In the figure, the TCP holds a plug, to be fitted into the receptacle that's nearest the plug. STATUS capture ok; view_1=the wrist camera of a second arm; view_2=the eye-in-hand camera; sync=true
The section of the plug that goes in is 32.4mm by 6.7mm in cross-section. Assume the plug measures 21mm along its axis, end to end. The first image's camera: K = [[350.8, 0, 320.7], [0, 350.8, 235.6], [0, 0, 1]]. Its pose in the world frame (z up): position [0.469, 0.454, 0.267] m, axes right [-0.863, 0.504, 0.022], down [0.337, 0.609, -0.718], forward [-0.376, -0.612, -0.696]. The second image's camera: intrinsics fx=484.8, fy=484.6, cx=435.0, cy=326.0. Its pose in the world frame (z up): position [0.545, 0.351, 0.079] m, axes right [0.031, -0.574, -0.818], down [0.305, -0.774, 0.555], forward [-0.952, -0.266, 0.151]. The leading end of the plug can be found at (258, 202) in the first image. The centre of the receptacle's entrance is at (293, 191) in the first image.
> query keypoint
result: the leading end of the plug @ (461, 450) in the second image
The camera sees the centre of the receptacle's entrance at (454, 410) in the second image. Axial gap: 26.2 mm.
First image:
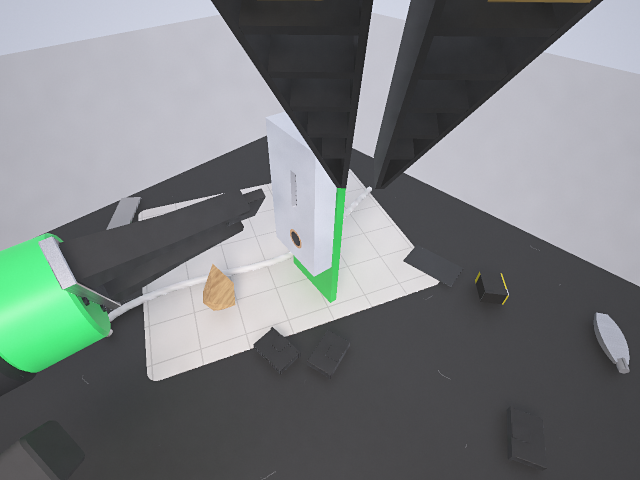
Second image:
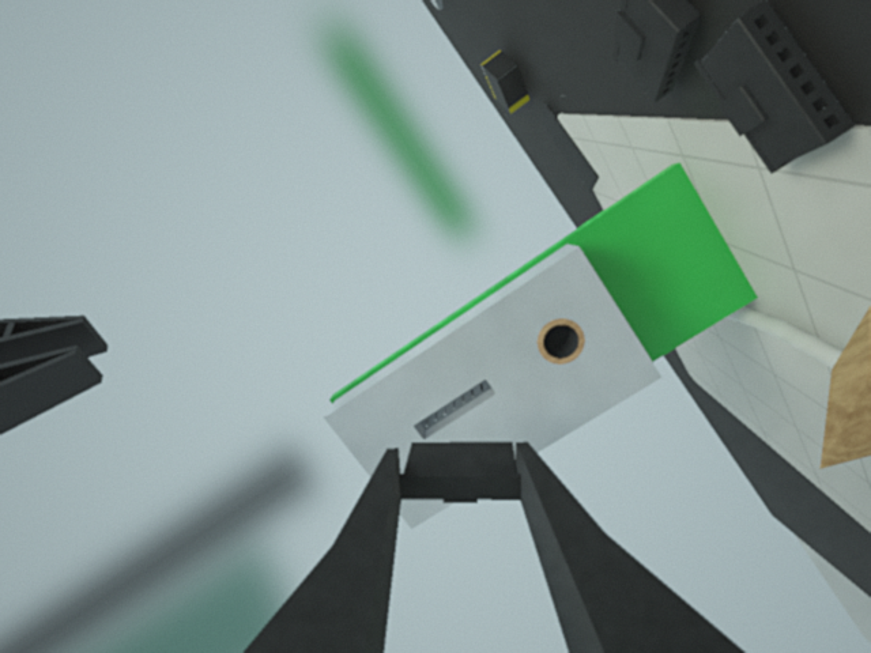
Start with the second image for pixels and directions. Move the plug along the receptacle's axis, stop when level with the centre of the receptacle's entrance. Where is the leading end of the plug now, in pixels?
(460, 418)
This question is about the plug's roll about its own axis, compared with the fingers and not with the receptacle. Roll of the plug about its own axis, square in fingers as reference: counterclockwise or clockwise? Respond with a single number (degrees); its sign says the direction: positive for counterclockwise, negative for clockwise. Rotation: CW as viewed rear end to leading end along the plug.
0
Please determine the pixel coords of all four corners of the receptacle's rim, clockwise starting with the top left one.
(412, 425), (485, 378), (496, 393), (423, 440)
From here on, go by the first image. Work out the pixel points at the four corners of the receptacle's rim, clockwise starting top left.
(290, 169), (295, 174), (297, 212), (291, 207)
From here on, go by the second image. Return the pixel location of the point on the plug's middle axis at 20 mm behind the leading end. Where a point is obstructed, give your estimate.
(459, 485)
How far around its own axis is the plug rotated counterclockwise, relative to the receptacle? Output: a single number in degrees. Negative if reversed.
-32
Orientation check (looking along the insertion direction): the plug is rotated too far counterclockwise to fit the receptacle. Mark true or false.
False
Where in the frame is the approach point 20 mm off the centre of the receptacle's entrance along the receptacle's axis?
(454, 433)
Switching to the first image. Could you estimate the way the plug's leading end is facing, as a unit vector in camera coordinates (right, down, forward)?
[0.80, -0.36, 0.48]
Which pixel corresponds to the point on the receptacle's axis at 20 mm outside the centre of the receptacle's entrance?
(269, 202)
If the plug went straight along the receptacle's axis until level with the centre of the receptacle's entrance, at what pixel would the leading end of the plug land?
(290, 189)
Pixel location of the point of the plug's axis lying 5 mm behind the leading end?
(251, 204)
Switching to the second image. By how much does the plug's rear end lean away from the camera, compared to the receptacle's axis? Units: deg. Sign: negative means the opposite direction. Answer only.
2
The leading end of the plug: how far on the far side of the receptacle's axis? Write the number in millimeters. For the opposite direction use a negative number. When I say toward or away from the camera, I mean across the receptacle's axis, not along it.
3.3
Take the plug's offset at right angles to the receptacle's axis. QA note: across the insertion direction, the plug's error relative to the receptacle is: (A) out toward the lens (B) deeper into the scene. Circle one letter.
B
